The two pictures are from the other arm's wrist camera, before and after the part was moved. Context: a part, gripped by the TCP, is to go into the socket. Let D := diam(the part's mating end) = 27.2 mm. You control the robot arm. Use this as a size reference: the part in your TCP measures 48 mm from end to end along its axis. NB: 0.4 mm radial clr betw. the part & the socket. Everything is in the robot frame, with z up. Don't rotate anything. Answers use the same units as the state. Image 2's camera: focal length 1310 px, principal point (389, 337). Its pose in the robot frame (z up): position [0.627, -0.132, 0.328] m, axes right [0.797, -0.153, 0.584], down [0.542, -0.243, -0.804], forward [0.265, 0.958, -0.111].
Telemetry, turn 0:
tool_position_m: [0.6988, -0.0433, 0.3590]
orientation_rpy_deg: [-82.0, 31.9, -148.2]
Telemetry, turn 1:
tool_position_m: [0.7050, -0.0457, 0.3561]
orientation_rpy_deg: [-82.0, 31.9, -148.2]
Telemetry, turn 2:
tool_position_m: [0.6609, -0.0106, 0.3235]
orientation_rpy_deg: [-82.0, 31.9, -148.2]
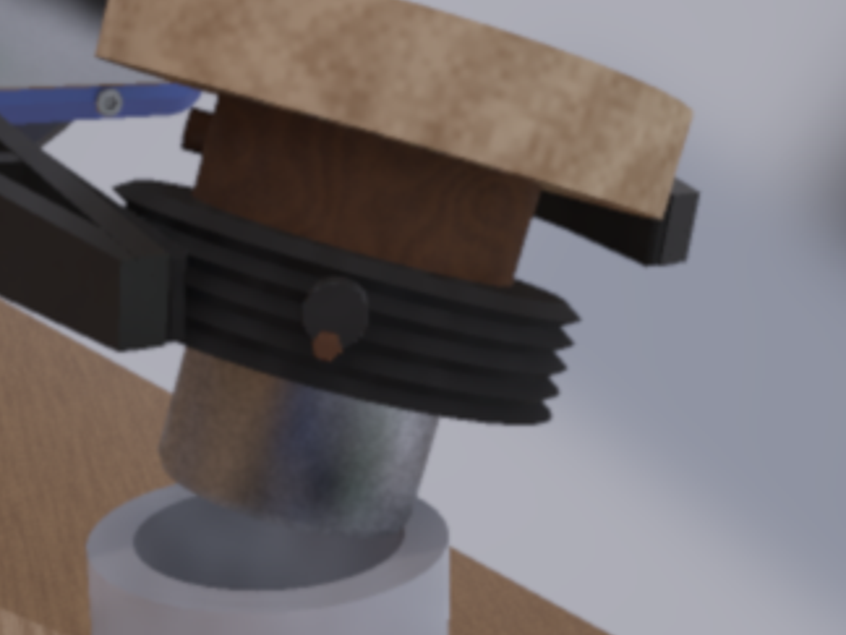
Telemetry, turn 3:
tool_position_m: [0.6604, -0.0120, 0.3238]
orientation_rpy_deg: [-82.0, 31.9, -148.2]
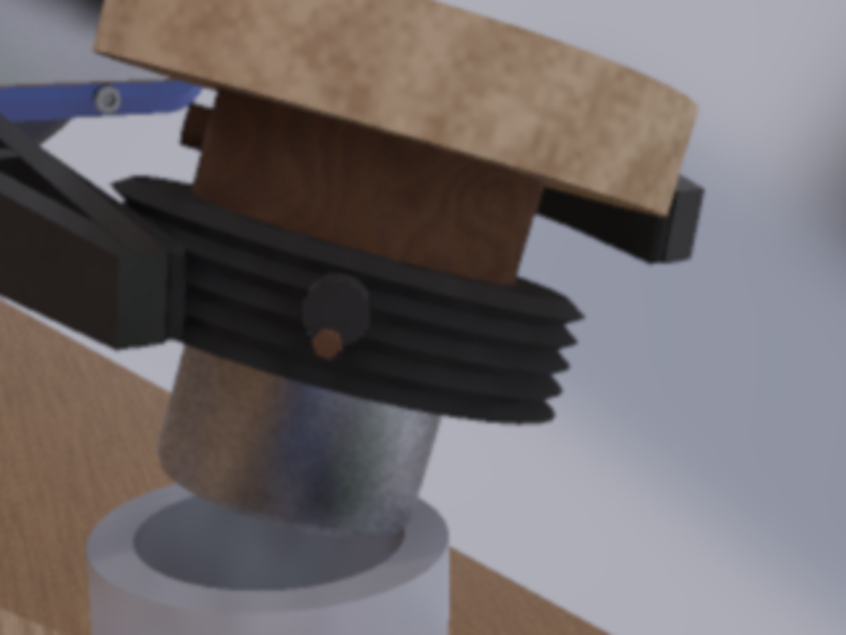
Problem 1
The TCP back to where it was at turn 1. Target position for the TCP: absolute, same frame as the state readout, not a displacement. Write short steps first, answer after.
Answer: Now at [0.6604, -0.0120, 0.3238]
Move by [0.0446, -0.0337, 0.0323]
x: 0.6604 + 0.0446 = 0.7050
y: -0.0120 - 0.0337 = -0.0457
z: 0.3238 + 0.0323 = 0.3561
Final answer: [0.7050, -0.0457, 0.3561]
